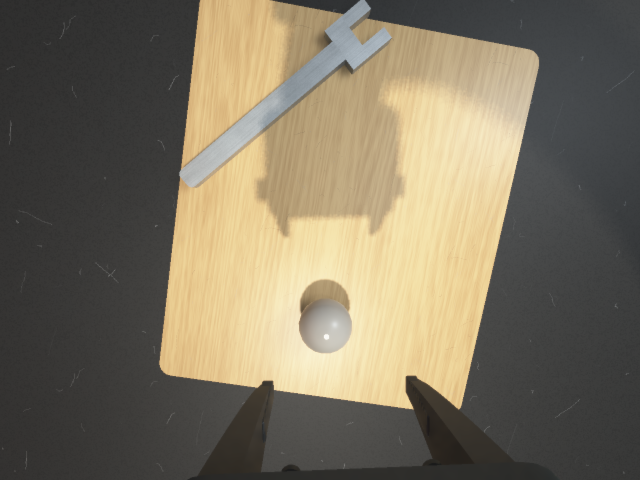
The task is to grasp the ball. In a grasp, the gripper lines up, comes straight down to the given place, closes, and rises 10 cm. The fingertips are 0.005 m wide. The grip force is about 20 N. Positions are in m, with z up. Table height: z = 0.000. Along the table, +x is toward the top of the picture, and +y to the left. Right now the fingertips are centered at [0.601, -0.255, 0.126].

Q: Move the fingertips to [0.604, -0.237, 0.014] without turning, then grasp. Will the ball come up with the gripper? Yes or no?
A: No

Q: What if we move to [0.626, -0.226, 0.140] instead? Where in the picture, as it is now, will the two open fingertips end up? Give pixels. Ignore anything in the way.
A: [196, 349] and [345, 344]

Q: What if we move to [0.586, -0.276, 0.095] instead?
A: [317, 380] and [424, 376]

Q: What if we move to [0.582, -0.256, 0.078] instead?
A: [285, 371] and [382, 368]

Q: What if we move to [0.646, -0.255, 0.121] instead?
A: [273, 288] and [404, 284]
